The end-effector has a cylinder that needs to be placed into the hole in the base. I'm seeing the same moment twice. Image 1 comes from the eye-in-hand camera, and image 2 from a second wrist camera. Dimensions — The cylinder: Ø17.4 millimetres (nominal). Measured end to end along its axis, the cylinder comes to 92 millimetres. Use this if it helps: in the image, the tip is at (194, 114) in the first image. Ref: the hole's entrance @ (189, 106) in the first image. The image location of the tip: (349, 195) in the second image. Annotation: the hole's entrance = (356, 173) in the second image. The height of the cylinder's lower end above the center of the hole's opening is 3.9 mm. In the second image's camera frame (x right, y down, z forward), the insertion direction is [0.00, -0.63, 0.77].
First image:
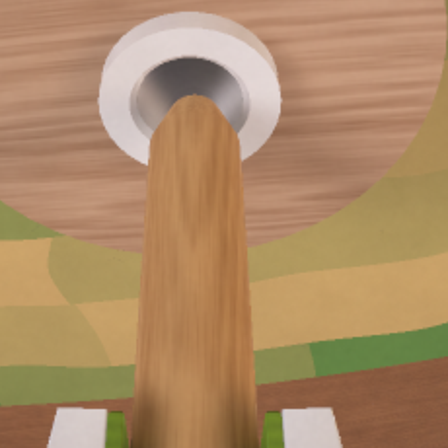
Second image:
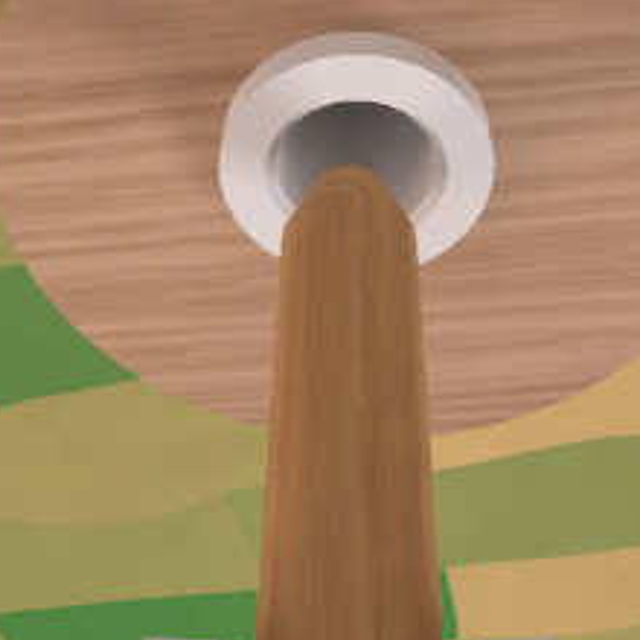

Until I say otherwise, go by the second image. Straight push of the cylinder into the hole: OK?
Yes. It's lined up and straight, so slide it straight in.
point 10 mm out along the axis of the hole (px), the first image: (189, 136)
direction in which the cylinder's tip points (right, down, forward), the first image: [0.00, -0.63, 0.77]
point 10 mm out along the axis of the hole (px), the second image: (357, 218)
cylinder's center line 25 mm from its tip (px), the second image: (349, 323)
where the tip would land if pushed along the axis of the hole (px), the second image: (349, 177)
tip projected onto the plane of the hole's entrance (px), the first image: (194, 103)

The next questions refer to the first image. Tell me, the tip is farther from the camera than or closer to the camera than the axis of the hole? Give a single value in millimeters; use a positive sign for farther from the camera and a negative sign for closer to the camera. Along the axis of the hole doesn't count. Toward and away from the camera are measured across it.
-0.7

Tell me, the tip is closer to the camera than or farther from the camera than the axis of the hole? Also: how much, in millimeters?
0.7 mm closer
